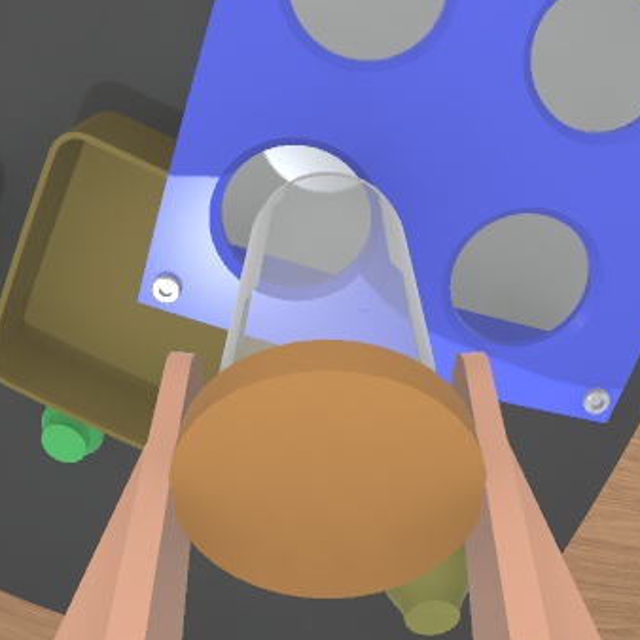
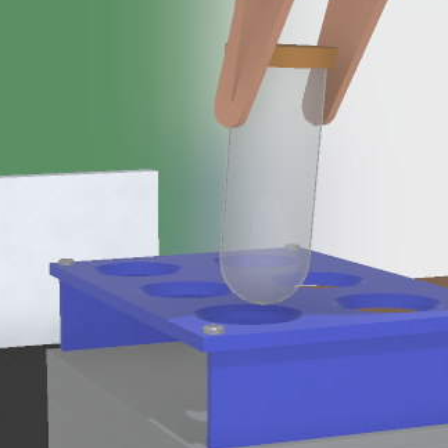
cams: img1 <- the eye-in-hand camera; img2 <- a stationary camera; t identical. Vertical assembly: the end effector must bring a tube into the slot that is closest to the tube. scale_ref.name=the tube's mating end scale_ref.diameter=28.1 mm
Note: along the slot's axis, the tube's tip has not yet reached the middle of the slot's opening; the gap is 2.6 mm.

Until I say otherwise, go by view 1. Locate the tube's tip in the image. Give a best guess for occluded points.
(327, 220)
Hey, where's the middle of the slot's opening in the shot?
(294, 222)
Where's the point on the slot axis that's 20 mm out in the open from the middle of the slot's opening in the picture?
(287, 258)
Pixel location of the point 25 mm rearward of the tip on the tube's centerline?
(327, 276)
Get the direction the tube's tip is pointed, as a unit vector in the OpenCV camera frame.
[0.00, -0.25, 0.97]
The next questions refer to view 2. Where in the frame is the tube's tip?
(261, 302)
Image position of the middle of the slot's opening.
(247, 313)
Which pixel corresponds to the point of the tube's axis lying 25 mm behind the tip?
(267, 224)
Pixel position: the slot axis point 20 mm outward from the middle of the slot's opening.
(248, 250)
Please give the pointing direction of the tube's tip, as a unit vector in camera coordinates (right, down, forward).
[-0.04, 0.96, 0.29]
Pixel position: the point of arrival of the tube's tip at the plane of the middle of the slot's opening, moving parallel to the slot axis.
(260, 310)
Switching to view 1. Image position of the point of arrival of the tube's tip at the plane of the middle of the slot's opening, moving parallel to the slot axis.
(328, 216)
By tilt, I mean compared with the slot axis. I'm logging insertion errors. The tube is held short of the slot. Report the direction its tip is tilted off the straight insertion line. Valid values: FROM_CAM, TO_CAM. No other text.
TO_CAM
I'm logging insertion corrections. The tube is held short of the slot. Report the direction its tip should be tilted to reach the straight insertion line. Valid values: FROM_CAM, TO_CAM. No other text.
FROM_CAM
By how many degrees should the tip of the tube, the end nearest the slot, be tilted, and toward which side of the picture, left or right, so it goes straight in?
2° to the right
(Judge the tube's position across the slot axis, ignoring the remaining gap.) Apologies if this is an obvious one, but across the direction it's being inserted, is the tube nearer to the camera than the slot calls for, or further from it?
nearer
